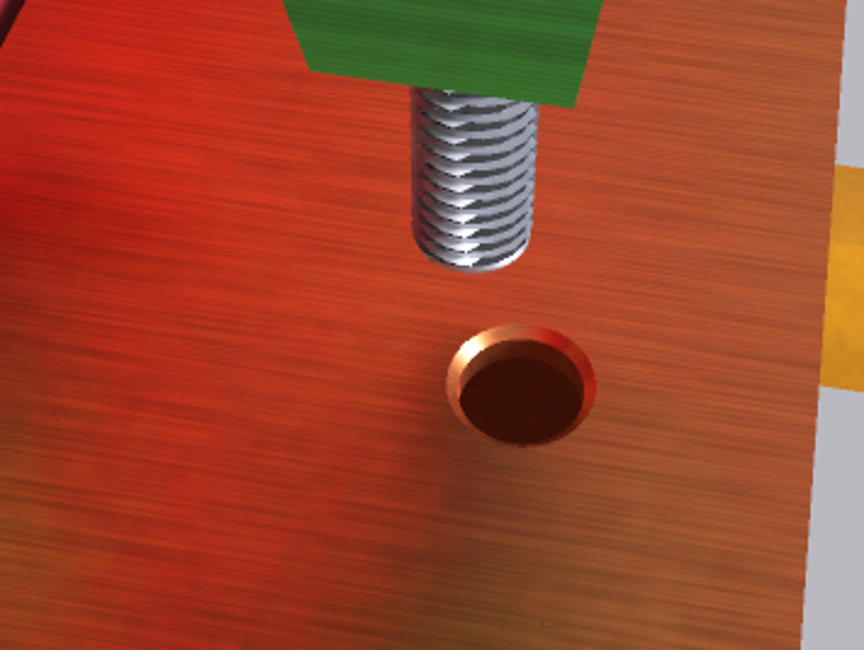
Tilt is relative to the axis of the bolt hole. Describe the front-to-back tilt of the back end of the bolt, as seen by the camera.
Leaning away from the camera

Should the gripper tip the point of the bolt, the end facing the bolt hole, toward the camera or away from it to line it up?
Away from it

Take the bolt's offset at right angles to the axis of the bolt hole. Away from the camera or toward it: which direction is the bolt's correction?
Toward the camera.

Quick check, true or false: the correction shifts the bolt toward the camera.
True

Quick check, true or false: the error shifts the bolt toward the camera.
False

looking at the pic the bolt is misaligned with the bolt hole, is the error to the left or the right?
to the left

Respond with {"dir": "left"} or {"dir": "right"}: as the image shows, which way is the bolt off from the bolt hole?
{"dir": "left"}
